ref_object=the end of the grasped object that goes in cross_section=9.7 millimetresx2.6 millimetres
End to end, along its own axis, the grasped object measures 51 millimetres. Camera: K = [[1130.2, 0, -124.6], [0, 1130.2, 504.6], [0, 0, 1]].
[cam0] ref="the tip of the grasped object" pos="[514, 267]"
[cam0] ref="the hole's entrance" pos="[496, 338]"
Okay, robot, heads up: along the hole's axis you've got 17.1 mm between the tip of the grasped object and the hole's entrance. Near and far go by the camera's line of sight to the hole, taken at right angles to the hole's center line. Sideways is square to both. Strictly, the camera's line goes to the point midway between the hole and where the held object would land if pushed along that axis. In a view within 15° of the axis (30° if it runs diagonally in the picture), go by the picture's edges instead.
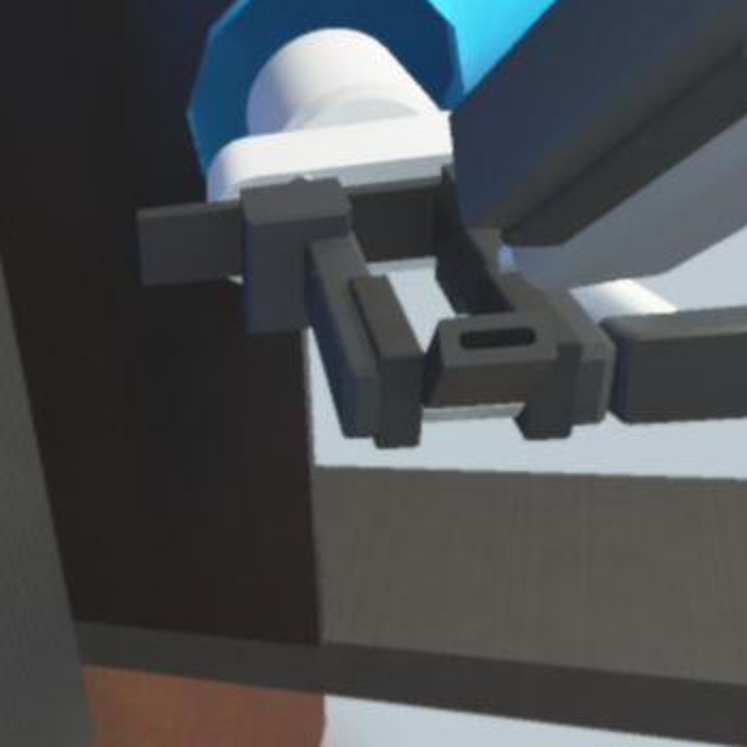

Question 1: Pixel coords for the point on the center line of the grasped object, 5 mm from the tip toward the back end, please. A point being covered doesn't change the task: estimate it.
[536, 251]

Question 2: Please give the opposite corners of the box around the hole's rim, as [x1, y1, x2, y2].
[458, 327, 535, 349]

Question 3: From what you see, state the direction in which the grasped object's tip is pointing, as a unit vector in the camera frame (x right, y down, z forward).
[0.00, 0.19, 0.98]

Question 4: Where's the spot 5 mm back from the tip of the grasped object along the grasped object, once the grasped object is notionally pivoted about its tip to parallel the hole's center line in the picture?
[523, 248]

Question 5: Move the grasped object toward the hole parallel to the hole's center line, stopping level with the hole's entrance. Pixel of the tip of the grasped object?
[485, 324]

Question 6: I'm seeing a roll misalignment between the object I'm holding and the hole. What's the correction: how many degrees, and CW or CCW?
10° CW

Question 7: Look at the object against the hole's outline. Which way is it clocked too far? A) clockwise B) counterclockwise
B

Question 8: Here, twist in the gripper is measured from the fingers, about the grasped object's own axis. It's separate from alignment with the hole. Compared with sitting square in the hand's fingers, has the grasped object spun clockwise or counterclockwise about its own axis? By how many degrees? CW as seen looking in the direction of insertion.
counterclockwise, 8°

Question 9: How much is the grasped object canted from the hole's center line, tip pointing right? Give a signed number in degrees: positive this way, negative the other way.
-17

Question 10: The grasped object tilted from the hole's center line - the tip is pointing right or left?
left

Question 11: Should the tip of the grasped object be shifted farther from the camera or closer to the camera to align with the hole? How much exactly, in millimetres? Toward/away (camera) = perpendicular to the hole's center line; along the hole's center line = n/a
closer, 1.5 mm

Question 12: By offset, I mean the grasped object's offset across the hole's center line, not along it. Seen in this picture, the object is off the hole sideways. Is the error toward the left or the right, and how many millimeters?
Toward the left, 2.2 mm

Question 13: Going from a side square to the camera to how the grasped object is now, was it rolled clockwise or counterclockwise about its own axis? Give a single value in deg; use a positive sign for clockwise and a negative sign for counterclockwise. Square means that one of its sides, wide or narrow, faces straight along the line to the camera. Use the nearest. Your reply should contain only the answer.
+26

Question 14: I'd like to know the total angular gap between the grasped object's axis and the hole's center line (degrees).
17°
